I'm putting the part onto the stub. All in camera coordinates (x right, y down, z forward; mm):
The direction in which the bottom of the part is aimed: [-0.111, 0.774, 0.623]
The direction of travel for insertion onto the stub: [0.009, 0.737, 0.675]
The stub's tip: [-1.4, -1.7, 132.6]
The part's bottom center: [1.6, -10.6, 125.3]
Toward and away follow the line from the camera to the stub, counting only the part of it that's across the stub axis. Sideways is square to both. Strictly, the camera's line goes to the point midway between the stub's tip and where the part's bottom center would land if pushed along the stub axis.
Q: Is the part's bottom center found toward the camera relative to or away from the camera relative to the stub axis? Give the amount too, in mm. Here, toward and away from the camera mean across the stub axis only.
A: away, 0.5 mm

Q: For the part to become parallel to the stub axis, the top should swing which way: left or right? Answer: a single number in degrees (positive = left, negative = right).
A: 6.9

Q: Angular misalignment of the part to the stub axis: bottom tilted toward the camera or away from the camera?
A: toward

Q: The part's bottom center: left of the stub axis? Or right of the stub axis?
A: right
